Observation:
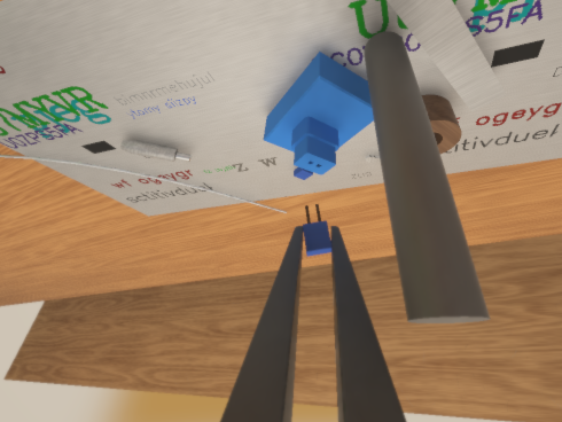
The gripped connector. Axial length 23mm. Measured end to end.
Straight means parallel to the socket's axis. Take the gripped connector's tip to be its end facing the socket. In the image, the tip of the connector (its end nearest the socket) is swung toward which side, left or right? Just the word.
left
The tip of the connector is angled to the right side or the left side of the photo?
It is angled to the left side.
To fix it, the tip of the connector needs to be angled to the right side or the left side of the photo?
It needs to be angled to the right side.
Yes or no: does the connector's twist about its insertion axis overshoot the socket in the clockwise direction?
No
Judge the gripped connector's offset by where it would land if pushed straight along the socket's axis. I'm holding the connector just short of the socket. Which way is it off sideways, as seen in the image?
Left.
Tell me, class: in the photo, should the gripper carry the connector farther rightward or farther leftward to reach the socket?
It should carry it farther rightward.
